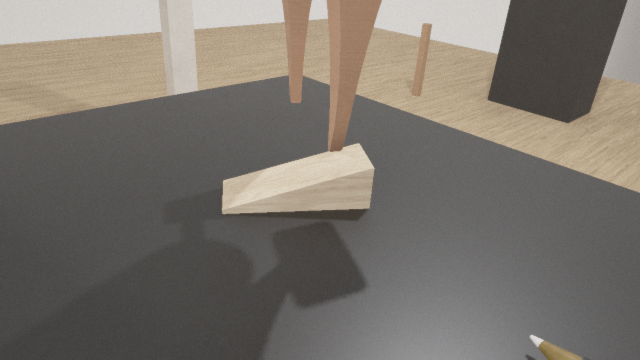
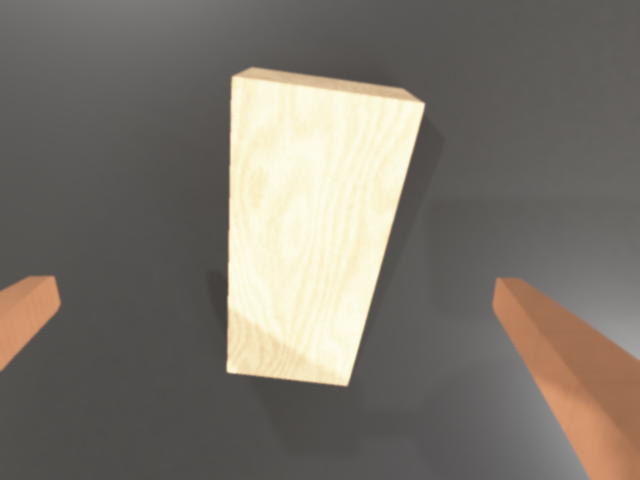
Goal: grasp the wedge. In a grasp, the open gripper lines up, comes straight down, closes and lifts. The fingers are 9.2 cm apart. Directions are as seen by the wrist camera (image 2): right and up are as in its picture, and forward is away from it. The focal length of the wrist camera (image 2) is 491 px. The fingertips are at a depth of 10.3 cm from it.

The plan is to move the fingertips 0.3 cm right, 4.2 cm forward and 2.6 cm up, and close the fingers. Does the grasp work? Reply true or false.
true
